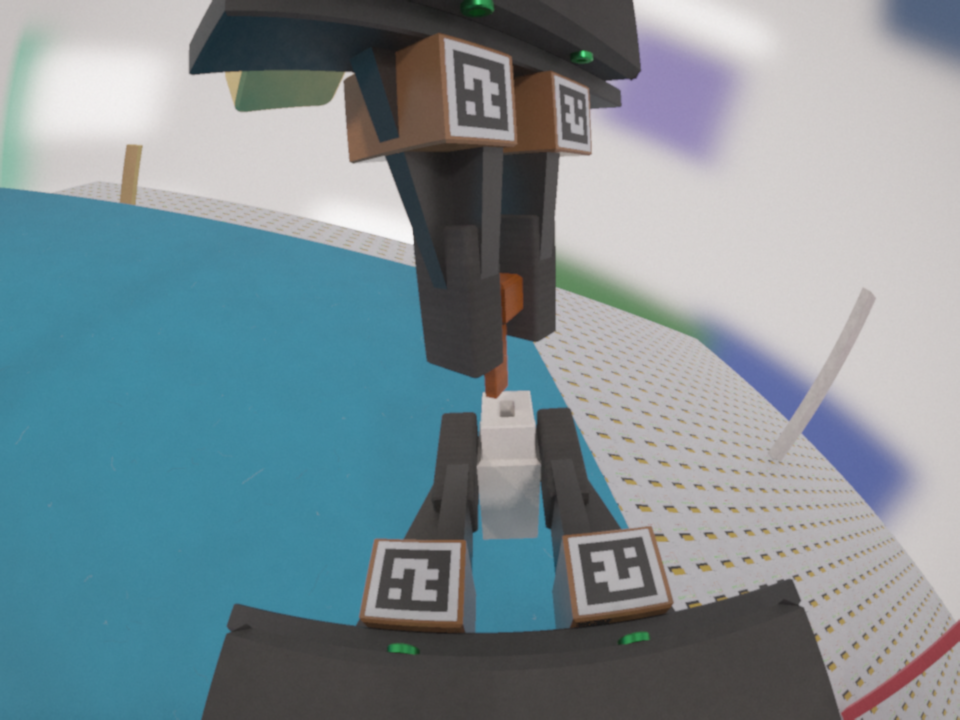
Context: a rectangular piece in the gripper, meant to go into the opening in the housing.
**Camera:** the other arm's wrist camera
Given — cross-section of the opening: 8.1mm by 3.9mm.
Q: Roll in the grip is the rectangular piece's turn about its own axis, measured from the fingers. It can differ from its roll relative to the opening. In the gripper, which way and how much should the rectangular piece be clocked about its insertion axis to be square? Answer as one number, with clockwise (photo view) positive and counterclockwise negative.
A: 14°
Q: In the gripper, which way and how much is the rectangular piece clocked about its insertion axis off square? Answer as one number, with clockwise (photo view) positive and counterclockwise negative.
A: -14°
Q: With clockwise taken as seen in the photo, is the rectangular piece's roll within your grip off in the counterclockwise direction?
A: Yes
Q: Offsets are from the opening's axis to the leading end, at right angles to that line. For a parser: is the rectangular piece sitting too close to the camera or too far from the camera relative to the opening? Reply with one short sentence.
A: It is too close to the camera.
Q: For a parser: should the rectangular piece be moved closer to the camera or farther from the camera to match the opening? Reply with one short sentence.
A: It should be moved farther from the camera.
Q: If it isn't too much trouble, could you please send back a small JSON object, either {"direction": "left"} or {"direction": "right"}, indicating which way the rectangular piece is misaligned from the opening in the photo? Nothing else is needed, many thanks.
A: {"direction": "left"}
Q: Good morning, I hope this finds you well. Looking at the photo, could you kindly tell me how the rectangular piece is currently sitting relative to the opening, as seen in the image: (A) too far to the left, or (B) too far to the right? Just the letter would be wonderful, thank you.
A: A
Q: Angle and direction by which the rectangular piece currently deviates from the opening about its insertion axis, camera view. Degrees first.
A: 24° clockwise
